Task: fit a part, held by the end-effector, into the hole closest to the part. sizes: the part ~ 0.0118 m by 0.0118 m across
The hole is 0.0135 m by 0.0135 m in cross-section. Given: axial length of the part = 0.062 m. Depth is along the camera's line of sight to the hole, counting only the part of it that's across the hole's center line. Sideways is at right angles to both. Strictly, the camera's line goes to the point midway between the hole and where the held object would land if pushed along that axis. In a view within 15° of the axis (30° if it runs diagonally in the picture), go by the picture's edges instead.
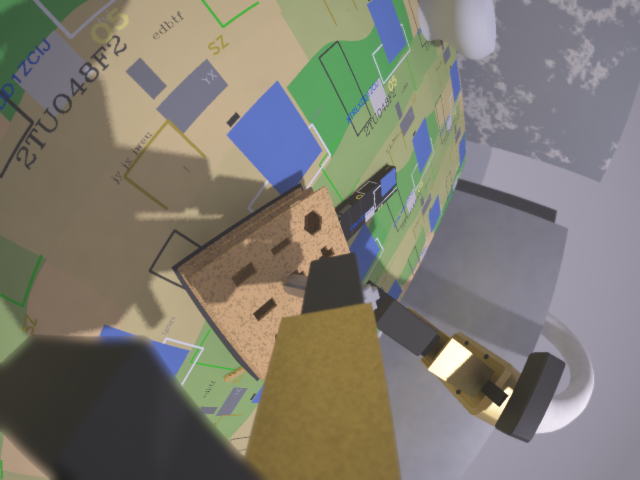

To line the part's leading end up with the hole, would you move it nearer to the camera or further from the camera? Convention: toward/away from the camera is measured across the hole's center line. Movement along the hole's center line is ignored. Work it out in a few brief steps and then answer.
Tip at (292, 284), hole at (298, 281)
Gap along the axis ≈ 0.9 mm
Pushed straight in, it lands at (291, 284)
Its miss has a component of 5.2 px nearer to the camera
Scale that way ≈ 1.28 px/mm
Offset = 5.2 / 1.28 = 4.1 mm
=> Further
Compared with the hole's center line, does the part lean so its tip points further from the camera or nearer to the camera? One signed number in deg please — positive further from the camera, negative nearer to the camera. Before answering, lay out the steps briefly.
Tip at (292, 284)
50 mm back along its center line: (351, 296)
If it were straight, that would be at (357, 307)
The difference has a component of 7.9 px nearer to the camera
At about 1.31 px/mm, that's 7.9 / 1.31 = 6.0 mm
Its tail end leans asin(6.0 / 50) = 7° that way, so its tip points further from the camera
=> 7
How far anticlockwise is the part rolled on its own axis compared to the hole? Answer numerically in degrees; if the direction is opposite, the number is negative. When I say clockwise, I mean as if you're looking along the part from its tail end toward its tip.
-9
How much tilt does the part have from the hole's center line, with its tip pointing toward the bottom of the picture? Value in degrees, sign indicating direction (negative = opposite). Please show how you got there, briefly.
Tip at (292, 284)
50 mm back along its center line: (351, 296)
If it were straight, that would be at (357, 307)
The difference has a component of 9.0 px toward the top of the picture
At about 2.18 px/mm, that's 9.0 / 2.18 = 4.1 mm
Its tail end leans asin(4.1 / 50) = 5° that way, so its tip points toward the bottom of the picture
=> 5
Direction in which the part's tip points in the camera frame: [-0.61, 0.02, 0.79]
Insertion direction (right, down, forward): [-0.67, -0.10, 0.73]
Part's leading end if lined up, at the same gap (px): (299, 281)
